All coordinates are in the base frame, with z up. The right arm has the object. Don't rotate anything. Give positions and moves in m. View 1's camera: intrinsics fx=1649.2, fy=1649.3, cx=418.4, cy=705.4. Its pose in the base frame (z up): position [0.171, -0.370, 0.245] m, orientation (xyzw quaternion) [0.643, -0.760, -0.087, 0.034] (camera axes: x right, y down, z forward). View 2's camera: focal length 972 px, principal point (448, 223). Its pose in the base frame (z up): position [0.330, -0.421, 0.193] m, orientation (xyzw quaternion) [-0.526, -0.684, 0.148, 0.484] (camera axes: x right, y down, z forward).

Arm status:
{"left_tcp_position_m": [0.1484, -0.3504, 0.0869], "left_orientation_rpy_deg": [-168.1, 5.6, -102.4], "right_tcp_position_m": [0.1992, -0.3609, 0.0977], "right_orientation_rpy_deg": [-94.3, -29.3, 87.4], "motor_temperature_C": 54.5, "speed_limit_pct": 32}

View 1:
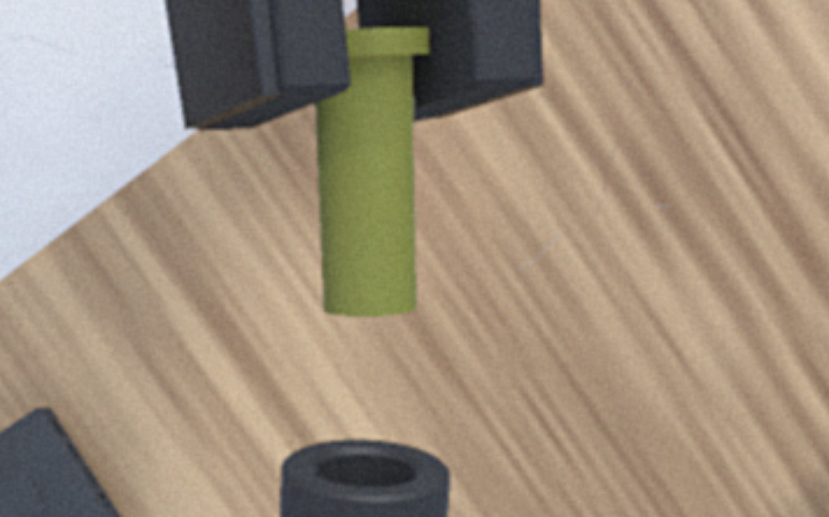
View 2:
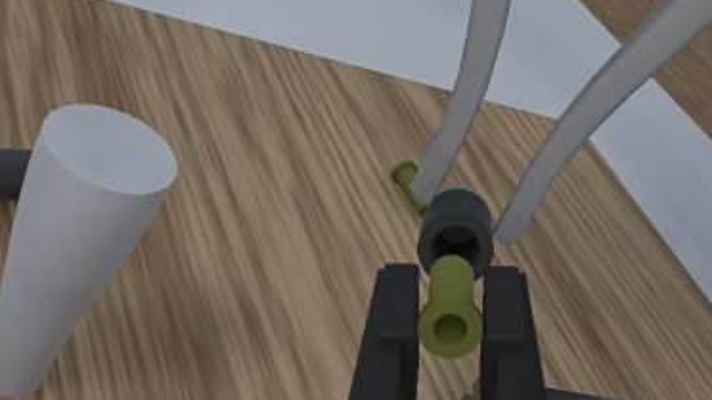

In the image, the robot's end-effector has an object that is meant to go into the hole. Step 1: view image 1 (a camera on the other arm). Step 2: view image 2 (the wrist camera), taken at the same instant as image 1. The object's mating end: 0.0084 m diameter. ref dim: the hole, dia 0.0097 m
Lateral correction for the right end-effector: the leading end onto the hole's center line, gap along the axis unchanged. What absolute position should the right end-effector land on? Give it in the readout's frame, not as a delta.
[0.1987, -0.3611, 0.0990]
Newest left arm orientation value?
[-168.1, 5.6, -102.4]
